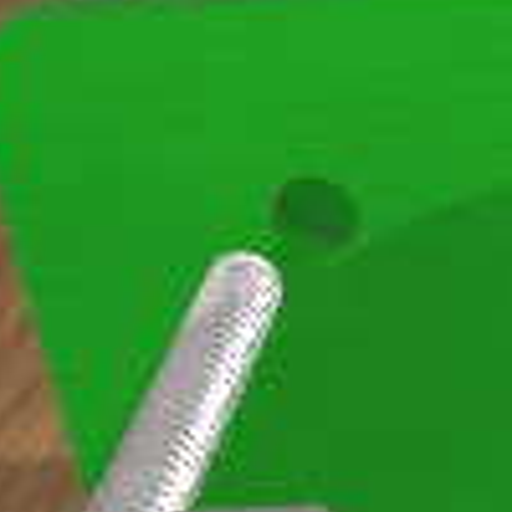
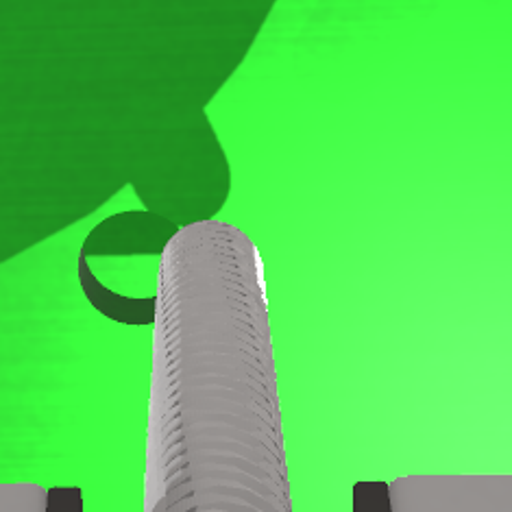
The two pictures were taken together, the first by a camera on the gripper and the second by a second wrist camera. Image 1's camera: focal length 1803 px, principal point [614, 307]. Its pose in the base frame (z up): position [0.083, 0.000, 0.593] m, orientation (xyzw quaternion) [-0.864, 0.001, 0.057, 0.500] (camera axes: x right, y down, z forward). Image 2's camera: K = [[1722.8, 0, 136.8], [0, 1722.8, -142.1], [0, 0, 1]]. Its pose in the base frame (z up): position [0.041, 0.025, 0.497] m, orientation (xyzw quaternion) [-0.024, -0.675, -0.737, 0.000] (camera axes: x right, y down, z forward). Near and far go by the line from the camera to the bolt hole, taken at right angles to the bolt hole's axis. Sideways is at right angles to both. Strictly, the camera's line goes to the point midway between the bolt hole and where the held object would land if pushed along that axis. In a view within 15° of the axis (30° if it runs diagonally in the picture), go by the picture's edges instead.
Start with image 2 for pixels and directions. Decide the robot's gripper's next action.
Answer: Move the gripped screw 4.3 mm left and 2.4 mm to the far side. Then slide it straight in.
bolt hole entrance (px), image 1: [314, 217]
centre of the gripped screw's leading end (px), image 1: [246, 284]
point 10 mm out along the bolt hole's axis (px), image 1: [288, 277]
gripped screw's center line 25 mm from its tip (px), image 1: [158, 468]
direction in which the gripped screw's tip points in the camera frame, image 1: [0.06, -0.50, 0.86]
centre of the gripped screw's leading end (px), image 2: [209, 268]
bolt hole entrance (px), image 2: [136, 267]
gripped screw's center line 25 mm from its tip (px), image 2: [216, 459]
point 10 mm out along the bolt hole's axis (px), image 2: [130, 326]
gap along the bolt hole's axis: 6.7 mm
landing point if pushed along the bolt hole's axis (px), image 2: [208, 232]
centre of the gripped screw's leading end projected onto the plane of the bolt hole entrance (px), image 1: [265, 243]
